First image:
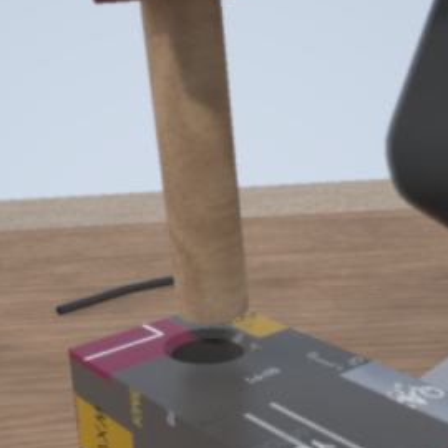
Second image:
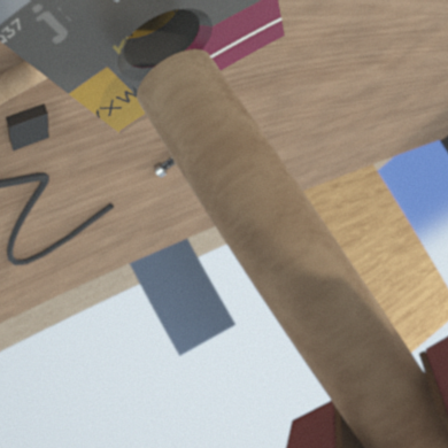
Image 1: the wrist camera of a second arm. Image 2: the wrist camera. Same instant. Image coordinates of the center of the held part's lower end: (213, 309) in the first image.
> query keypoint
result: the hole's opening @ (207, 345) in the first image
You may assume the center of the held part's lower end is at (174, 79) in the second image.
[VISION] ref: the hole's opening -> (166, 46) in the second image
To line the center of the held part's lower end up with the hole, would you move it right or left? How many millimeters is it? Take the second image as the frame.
1.4 mm right

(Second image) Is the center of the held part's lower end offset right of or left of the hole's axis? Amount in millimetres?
1.4 mm left

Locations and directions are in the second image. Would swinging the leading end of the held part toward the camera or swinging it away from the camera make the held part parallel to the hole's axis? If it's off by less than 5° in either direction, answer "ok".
ok

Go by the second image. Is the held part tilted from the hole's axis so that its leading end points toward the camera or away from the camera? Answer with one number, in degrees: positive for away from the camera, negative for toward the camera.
-1.3
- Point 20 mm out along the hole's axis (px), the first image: (202, 245)
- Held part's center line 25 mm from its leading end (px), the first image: (199, 180)
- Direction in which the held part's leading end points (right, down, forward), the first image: [0.11, 0.93, 0.36]
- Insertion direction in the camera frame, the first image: [0.05, 0.94, 0.35]
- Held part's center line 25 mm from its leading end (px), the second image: (256, 205)
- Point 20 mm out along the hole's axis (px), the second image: (218, 138)
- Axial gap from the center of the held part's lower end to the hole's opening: 7.1 mm
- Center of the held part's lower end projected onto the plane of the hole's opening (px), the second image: (157, 49)
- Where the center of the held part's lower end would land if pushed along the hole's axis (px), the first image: (215, 344)

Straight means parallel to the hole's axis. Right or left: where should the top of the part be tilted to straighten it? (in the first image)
right

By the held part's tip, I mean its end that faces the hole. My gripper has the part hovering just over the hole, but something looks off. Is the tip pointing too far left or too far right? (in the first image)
Too far right.
